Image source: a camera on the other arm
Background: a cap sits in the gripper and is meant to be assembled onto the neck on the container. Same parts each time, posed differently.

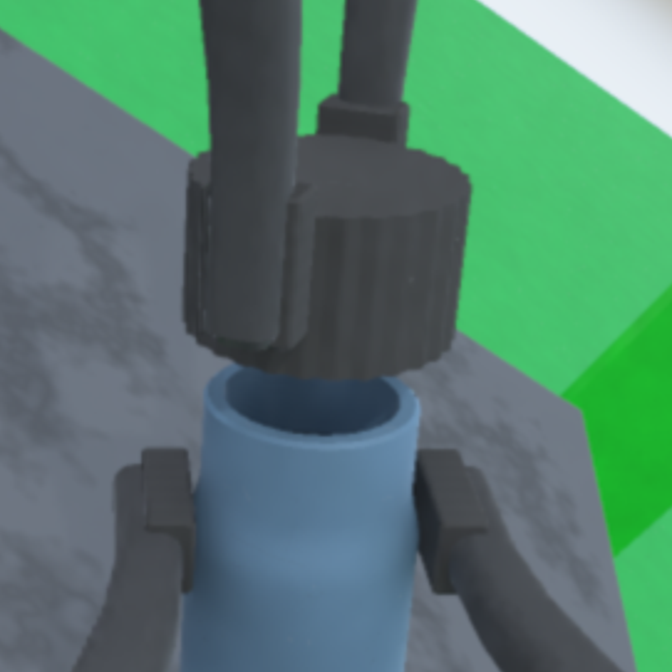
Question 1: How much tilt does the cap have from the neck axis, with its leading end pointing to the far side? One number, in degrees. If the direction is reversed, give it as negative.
0
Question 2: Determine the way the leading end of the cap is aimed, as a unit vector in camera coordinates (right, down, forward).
[-0.02, 0.92, 0.39]

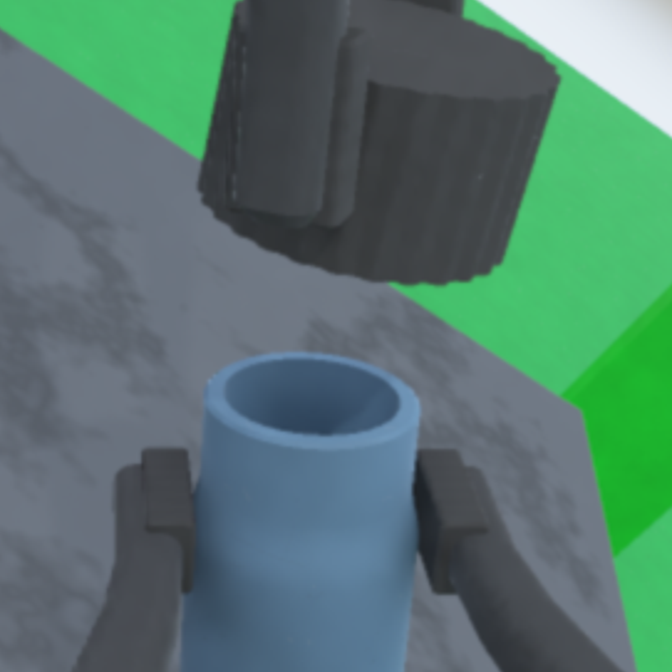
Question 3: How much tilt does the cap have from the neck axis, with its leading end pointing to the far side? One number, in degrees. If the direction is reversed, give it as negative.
+3
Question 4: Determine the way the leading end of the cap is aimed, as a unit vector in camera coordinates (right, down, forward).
[-0.17, 0.87, 0.46]

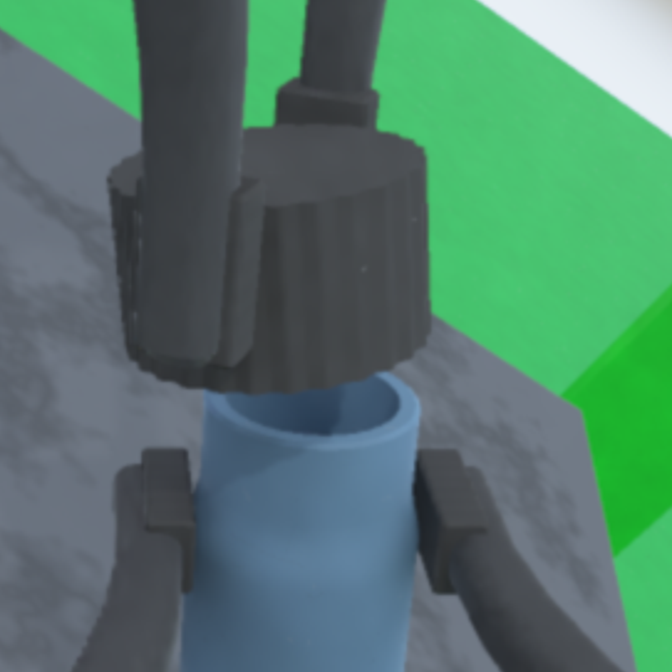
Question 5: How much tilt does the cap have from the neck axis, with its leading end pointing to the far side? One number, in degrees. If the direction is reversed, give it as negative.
-2
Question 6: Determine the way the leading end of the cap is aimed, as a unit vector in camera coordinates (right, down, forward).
[0.10, 0.93, 0.35]

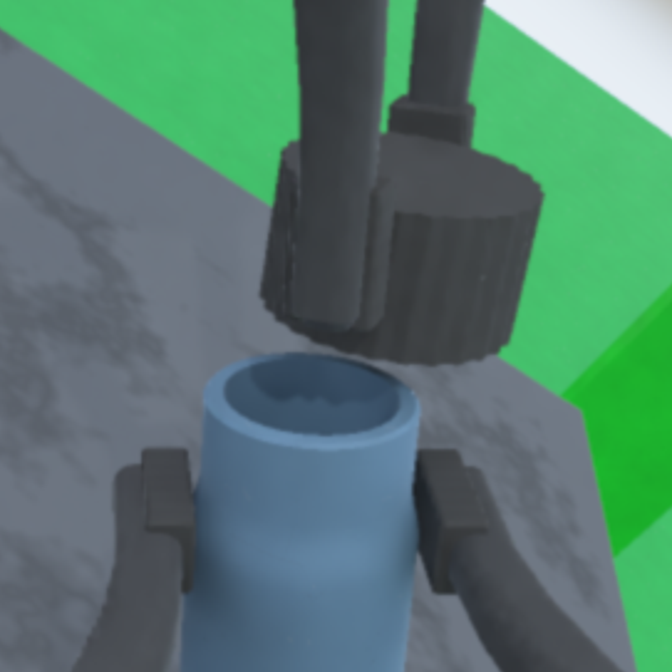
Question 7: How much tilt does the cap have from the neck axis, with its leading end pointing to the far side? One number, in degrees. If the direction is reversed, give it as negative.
+1
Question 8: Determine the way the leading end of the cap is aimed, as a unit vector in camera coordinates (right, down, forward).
[-0.10, 0.90, 0.41]

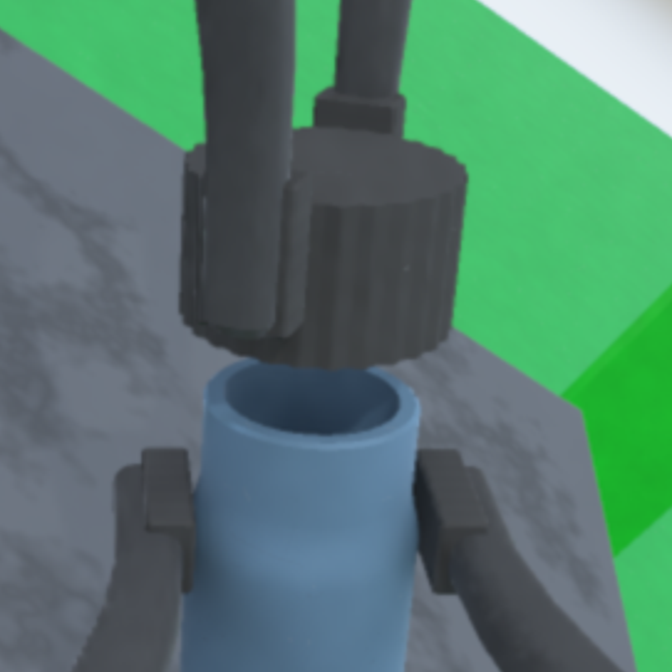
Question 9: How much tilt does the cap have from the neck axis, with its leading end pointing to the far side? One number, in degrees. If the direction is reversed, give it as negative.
-1
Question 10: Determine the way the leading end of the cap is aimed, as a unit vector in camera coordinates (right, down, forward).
[-0.02, 0.92, 0.38]

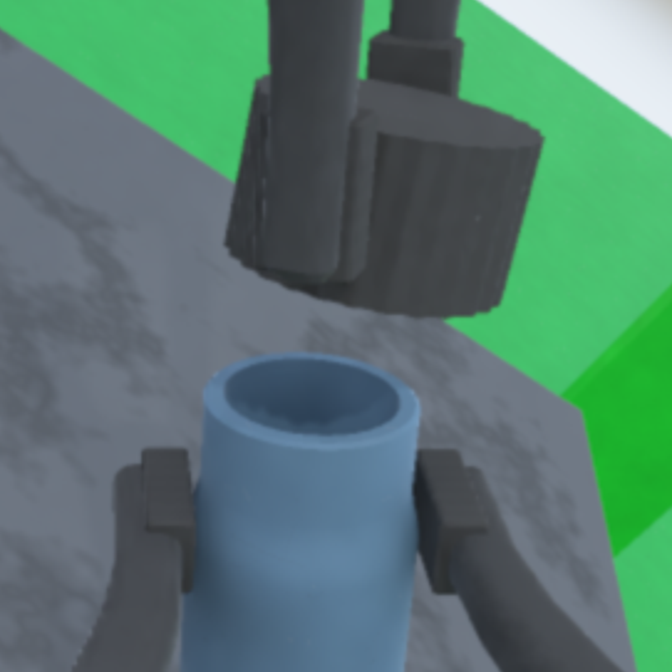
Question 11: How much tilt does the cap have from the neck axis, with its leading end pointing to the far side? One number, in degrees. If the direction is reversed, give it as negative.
-4
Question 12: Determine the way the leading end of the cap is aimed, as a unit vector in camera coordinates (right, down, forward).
[-0.16, 0.93, 0.34]

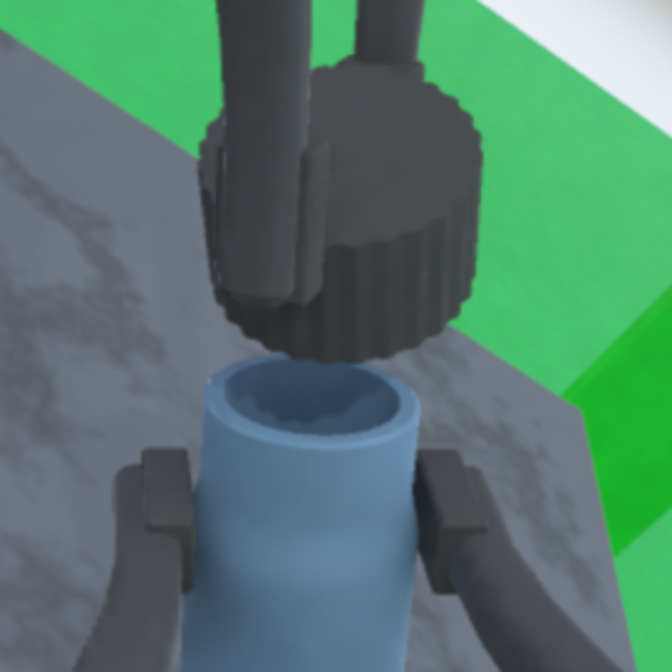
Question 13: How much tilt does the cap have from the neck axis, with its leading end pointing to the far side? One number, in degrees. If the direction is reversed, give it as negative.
+24
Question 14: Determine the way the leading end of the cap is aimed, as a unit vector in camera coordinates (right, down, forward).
[0.12, 0.69, 0.72]
